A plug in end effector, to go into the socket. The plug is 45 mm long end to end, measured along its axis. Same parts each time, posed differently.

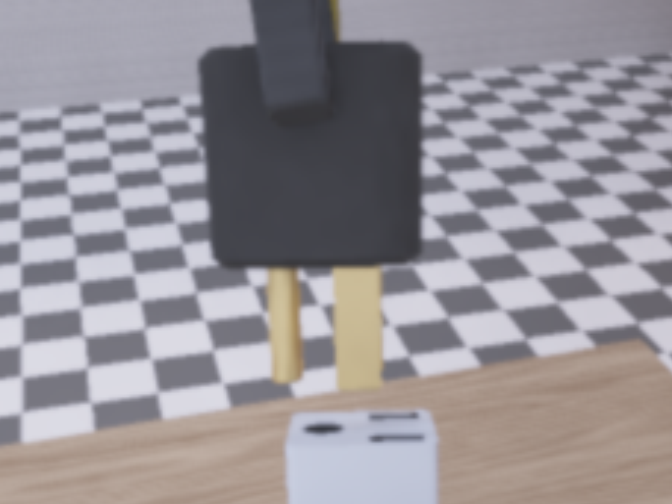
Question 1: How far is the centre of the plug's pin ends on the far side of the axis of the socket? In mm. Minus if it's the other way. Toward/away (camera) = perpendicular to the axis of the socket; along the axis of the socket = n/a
-1.7
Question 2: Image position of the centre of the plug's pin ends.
(326, 380)
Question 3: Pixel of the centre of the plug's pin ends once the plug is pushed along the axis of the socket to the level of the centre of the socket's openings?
(328, 431)
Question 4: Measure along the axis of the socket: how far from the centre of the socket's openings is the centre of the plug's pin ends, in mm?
7.9 mm

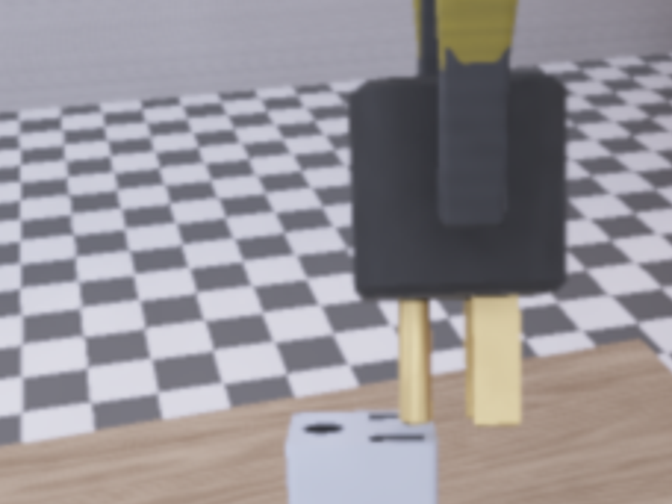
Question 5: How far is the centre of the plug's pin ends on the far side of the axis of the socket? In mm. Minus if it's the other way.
-6.1
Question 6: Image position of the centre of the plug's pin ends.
(456, 422)
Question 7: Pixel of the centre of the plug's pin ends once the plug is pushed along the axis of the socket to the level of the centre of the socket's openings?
(456, 437)
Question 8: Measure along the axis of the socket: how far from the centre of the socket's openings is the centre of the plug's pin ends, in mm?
2.2 mm

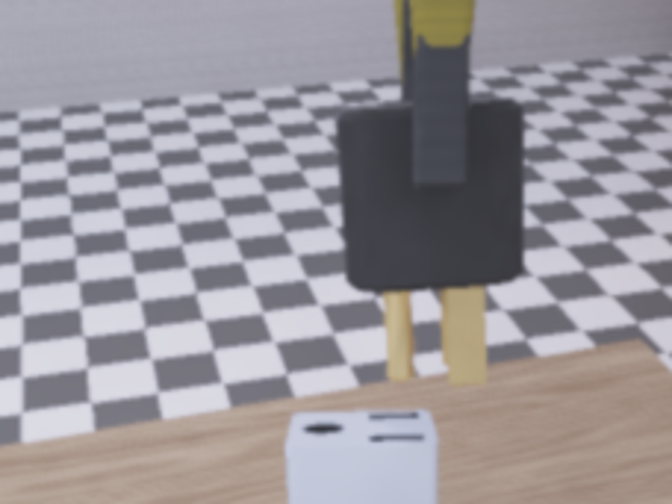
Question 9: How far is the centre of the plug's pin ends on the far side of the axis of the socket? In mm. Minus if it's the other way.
25.4
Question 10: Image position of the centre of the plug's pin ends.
(434, 376)
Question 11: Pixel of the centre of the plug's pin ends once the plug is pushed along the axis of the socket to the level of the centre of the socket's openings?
(434, 389)
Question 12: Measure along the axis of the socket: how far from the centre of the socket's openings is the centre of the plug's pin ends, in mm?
2.3 mm
